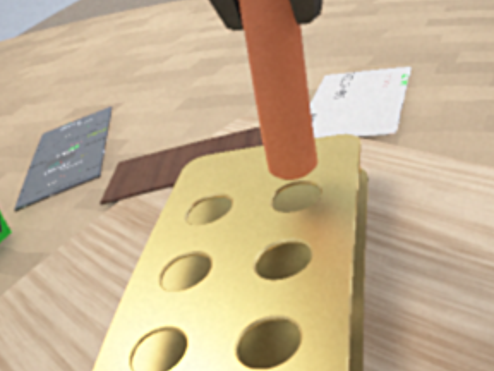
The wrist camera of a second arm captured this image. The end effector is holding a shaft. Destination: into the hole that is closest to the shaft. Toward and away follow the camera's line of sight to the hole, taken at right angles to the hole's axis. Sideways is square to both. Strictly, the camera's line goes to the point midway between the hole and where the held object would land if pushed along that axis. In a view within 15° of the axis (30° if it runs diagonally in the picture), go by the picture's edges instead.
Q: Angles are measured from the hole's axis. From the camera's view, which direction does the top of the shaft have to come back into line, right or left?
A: Left
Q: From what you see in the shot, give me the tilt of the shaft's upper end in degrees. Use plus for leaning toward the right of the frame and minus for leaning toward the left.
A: 5°
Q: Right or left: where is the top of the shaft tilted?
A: right
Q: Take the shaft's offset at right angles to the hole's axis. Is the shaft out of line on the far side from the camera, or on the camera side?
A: On the far side from the camera, 3.3 mm.
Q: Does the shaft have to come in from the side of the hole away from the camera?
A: Yes
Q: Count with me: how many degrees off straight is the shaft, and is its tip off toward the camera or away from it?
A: 2 degrees, away from the camera.
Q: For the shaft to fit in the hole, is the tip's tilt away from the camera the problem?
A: Yes
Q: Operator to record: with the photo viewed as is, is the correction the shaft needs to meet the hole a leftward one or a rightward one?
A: Leftward
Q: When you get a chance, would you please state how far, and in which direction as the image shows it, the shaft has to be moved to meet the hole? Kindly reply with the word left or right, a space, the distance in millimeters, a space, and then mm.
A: left 2.2 mm
